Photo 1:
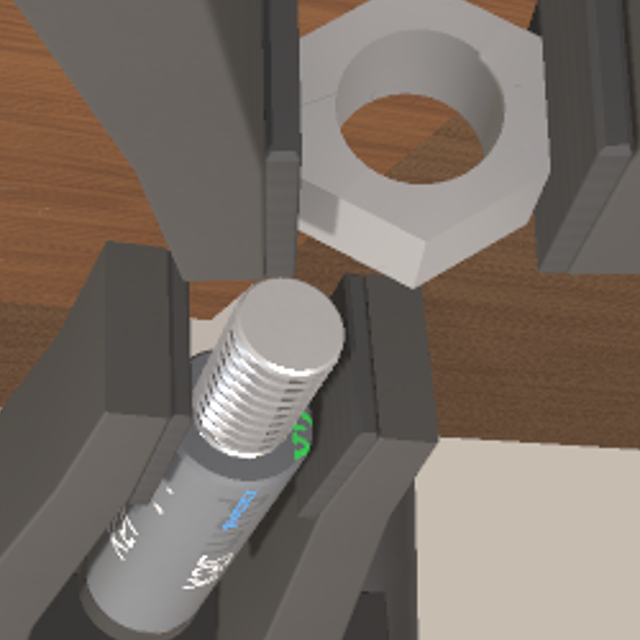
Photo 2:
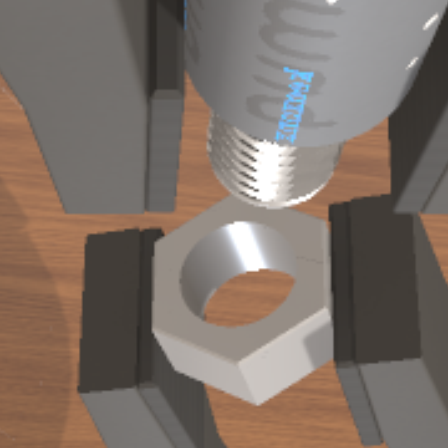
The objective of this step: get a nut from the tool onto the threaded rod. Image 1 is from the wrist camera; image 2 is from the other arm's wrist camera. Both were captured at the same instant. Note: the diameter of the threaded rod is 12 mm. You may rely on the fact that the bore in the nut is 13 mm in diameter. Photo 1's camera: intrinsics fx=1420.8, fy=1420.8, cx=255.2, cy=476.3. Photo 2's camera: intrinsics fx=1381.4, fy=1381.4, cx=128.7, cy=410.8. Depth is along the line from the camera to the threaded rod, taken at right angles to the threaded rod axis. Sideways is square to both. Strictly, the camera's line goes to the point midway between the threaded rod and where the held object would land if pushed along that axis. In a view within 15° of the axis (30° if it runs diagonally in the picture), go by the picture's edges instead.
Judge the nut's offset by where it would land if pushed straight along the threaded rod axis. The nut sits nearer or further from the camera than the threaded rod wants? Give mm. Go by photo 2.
Nearer, 2.0 mm.
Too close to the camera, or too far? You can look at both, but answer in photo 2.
Too close.
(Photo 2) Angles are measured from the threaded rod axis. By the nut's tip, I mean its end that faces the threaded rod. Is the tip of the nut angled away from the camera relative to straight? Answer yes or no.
yes
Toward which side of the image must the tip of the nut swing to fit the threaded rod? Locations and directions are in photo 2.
Right
